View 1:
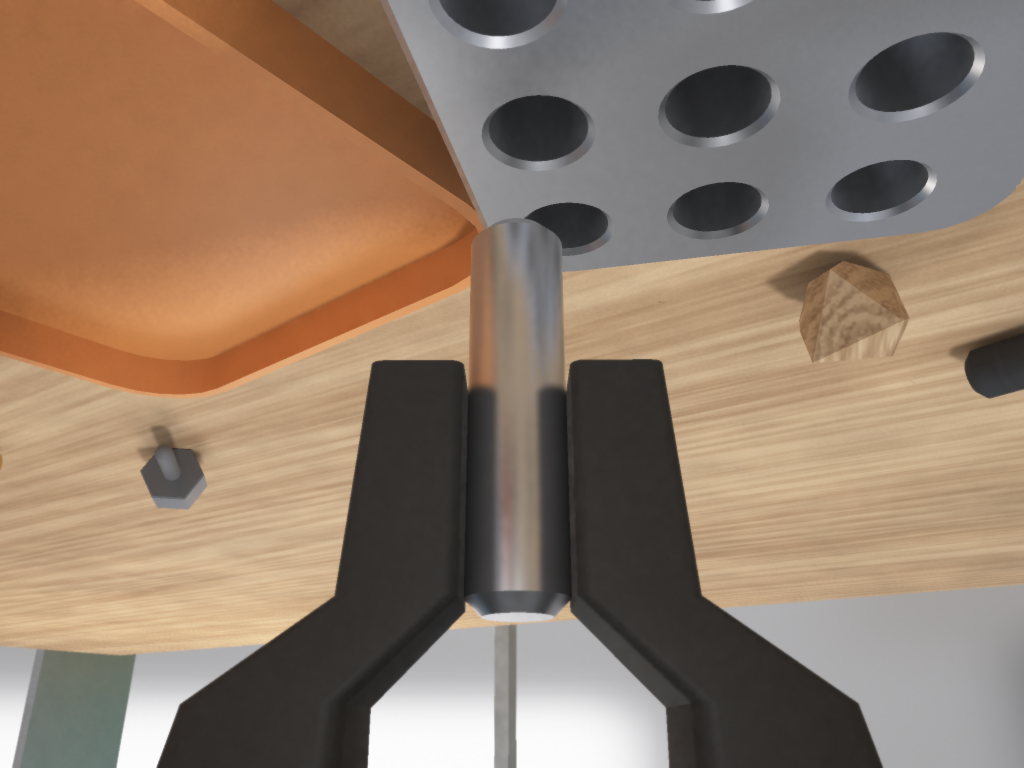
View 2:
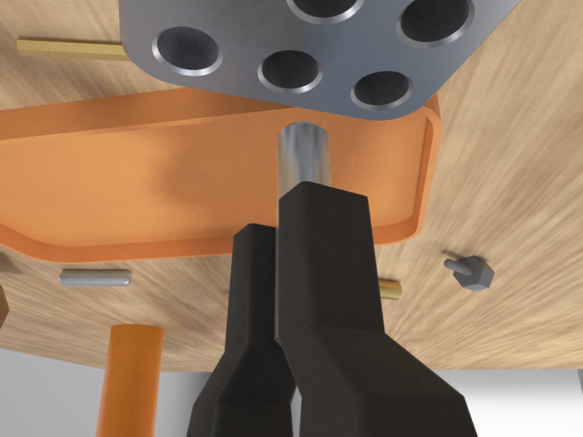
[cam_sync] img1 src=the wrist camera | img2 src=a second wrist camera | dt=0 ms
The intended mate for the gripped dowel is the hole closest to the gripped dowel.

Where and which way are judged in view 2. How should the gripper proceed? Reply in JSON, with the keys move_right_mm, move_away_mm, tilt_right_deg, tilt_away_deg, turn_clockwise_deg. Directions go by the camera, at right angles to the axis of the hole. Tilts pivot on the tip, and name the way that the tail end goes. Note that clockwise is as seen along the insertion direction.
{"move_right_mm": -2.6, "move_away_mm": -4.6, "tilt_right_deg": 0, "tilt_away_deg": 0, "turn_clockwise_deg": 0}
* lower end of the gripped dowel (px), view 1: [516, 235]
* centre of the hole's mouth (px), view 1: [538, 135]
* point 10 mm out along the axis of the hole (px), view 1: [539, 204]
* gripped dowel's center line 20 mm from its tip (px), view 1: [517, 387]
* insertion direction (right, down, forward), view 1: [0.00, -0.92, 0.39]
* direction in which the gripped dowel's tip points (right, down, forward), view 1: [0.00, -0.92, 0.39]
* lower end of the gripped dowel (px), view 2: [303, 130]
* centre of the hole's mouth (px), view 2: [290, 73]
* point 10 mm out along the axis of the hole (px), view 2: [290, 113]
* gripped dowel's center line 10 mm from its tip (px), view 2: [303, 172]
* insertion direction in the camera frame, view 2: [0.00, -0.92, 0.39]
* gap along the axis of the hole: 11.3 mm
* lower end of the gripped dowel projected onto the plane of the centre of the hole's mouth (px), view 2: [302, 87]
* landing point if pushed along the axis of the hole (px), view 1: [516, 159]

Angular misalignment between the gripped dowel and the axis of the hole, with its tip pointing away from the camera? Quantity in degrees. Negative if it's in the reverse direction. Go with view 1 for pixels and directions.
0

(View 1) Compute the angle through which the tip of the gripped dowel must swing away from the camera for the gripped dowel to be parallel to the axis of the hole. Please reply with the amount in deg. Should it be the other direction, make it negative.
0

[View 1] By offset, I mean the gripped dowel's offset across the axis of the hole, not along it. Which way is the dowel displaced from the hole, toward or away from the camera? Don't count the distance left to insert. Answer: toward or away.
away
